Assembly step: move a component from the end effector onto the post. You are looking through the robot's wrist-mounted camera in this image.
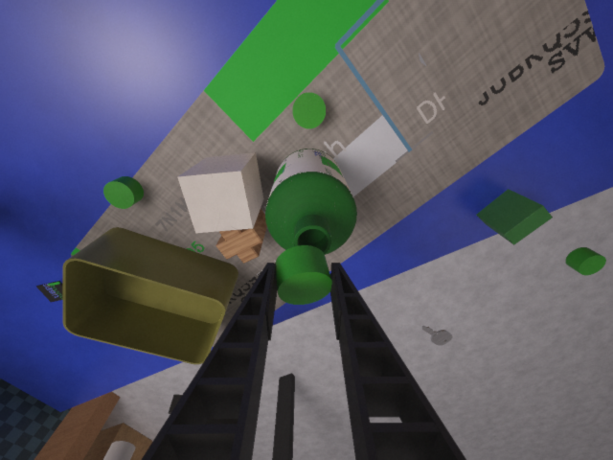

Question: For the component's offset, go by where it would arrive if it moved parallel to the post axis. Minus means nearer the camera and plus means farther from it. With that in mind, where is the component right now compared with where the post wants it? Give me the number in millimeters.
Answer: +1.8 mm
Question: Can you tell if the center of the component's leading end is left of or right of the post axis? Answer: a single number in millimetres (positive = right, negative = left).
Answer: -7.4
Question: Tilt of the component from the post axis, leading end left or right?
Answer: left
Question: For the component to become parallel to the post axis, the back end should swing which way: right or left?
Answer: left
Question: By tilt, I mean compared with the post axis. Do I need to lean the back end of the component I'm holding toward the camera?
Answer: Yes.
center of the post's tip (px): (312, 242)
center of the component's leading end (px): (300, 262)
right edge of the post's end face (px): (330, 242)
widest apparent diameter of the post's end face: 36 px
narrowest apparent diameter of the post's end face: 31 px
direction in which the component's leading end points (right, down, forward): [-0.16, -0.68, 0.72]
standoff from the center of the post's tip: 18.5 mm
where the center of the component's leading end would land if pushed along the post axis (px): (300, 245)
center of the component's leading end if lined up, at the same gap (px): (313, 259)
